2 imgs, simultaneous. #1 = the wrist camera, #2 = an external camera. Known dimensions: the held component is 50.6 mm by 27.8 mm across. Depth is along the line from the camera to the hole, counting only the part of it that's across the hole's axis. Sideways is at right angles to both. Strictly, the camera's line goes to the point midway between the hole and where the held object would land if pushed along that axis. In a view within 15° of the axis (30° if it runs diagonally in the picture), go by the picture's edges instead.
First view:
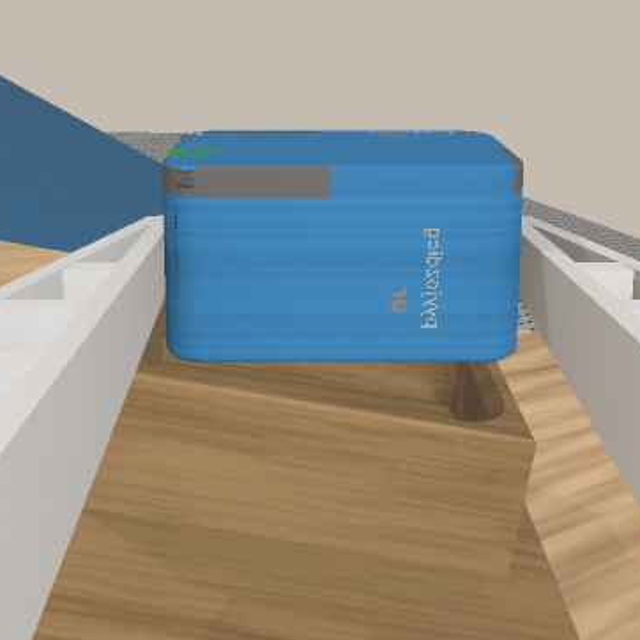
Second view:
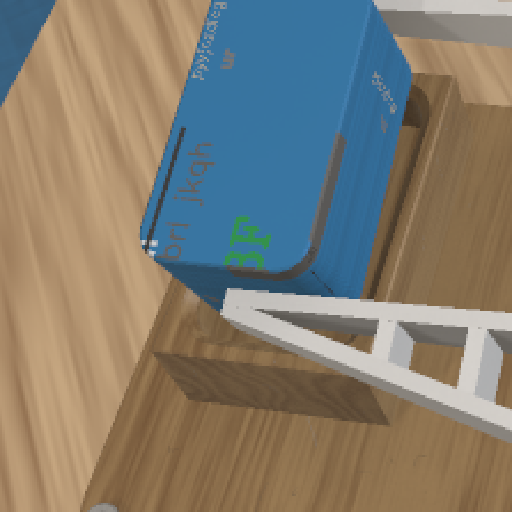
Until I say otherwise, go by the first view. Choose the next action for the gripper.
Tilt the held component's tail end 9.7° right, pivoting on its bottom. Move the held component 2.8 mm left. Then slide it straight in.
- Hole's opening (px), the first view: (316, 344)
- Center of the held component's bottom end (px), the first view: (339, 322)
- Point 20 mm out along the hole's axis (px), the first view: (339, 222)
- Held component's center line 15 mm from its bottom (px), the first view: (339, 228)
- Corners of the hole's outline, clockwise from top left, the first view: (170, 283), (462, 333), (499, 420), (133, 358)
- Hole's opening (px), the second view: (311, 204)
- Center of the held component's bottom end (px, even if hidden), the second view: (311, 178)
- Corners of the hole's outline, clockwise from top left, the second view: (280, 78), (427, 91), (346, 349), (182, 329)
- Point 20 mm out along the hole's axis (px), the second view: (279, 143)
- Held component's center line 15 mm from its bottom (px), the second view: (284, 145)
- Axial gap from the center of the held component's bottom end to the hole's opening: 4.4 mm
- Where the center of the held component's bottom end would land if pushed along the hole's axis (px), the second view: (318, 191)
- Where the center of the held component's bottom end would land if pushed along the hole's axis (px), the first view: (334, 348)

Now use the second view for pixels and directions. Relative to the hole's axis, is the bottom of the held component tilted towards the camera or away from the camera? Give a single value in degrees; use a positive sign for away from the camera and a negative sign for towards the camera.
7.7

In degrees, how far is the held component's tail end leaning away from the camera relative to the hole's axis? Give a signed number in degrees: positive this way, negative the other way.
-7.7

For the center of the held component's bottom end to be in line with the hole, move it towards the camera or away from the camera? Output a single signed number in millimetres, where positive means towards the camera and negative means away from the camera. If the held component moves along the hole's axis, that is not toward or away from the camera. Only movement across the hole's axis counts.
1.8

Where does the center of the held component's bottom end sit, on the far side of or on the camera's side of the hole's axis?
Far side
